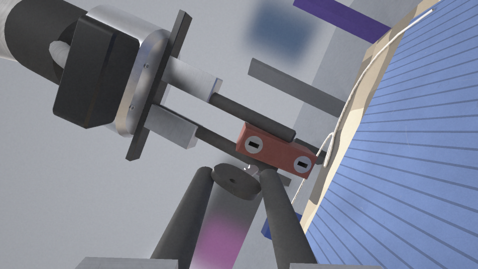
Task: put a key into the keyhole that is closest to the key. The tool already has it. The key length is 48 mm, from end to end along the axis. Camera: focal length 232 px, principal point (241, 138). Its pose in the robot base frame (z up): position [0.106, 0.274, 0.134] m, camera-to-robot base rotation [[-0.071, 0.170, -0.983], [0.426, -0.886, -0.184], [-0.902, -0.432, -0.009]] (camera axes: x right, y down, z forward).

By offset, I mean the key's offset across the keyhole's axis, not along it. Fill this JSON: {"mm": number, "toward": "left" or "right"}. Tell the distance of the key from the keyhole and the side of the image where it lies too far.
{"mm": 2.3, "toward": "left"}
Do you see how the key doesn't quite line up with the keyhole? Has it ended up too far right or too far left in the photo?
It's ended up too far left.
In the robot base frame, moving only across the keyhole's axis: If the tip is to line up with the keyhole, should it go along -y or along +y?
+y
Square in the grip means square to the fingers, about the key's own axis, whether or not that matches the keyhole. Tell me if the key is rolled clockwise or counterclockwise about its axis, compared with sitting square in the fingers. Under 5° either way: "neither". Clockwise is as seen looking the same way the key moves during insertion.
Clockwise
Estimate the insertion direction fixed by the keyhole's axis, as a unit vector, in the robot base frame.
[-1.00, 0.00, 0.08]
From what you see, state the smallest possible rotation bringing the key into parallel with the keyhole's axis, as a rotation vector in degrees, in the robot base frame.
[0, 20, 1]
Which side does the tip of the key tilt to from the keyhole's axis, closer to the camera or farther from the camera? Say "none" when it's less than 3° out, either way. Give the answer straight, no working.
Farther
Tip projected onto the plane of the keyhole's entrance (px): (253, 160)
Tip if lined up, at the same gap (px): (255, 150)
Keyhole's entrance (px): (253, 144)
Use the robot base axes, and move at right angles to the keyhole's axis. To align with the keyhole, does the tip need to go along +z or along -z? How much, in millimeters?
+z, 4.8 mm
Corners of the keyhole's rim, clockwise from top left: (249, 140), (259, 144), (257, 148), (248, 144)
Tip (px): (254, 167)
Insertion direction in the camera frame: [-0.01, -0.21, 0.98]
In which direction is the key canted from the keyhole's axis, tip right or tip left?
Right
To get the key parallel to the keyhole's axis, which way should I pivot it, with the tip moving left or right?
Left
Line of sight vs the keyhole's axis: 14°
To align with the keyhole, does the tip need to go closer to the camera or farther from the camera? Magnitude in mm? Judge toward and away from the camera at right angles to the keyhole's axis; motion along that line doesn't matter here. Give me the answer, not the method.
Closer, 11.0 mm
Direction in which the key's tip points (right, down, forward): [0.31, -0.07, 0.95]
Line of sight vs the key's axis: 18°
